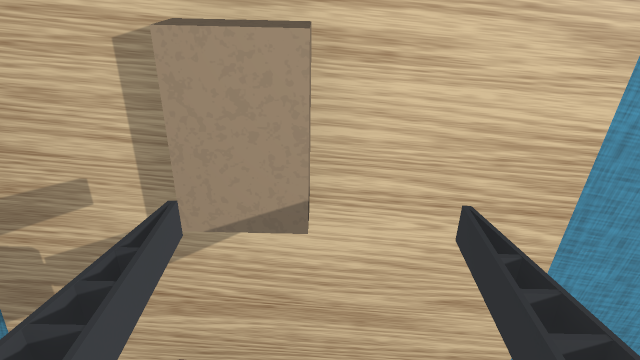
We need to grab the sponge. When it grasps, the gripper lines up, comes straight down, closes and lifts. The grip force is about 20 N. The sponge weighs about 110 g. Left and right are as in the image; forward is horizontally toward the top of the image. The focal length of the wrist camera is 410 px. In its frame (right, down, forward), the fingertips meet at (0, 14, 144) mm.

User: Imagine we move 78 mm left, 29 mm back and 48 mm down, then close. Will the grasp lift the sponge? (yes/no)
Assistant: no

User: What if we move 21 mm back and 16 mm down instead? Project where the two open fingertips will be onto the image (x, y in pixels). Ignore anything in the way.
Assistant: (200, 241) and (439, 245)

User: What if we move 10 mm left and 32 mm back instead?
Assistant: (167, 288) and (420, 293)
